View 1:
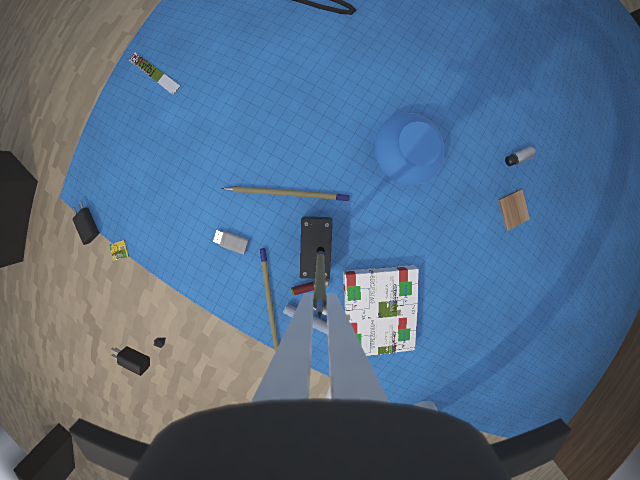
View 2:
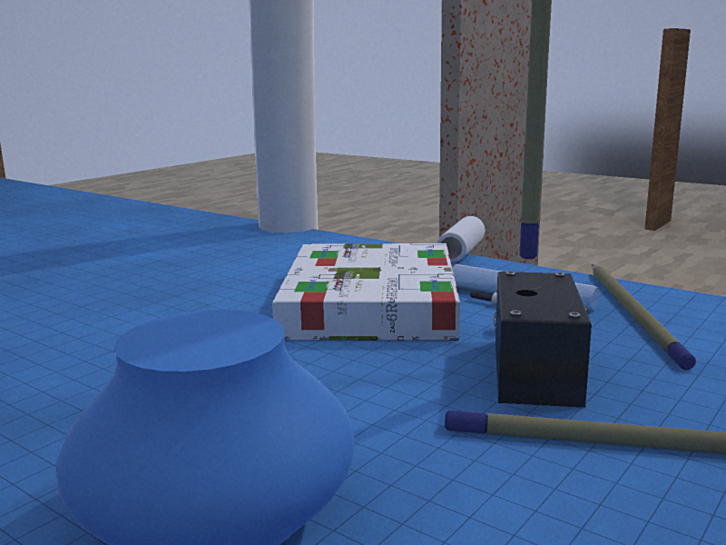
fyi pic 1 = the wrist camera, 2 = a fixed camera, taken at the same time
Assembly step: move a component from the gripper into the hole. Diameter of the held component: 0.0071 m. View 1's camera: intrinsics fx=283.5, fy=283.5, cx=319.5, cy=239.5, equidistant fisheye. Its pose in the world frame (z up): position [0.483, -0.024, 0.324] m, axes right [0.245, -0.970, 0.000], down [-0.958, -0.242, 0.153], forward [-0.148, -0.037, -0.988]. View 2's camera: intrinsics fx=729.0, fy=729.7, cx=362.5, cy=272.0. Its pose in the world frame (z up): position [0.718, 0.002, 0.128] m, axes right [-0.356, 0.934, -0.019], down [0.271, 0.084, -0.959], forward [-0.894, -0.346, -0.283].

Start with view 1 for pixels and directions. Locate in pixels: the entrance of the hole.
(320,250)

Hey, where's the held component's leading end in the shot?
(320,254)

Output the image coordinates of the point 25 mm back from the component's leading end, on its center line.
(320,259)

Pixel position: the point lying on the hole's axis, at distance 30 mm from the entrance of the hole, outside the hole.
(320,256)

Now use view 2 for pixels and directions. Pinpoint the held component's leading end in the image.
(528,257)

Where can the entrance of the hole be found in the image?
(526,293)

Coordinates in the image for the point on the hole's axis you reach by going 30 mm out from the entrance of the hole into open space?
(530,221)

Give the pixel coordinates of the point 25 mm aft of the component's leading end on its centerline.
(531,196)

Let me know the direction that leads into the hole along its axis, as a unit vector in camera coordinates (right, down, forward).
[0.02, 0.96, 0.28]

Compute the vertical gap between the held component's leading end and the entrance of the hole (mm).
15

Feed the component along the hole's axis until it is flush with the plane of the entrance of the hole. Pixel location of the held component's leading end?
(526,292)

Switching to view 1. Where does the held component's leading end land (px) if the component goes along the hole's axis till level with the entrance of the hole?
(320,251)

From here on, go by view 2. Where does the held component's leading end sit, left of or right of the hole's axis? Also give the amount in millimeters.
0 mm

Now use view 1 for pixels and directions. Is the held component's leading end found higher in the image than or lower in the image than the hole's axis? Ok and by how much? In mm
1 mm lower
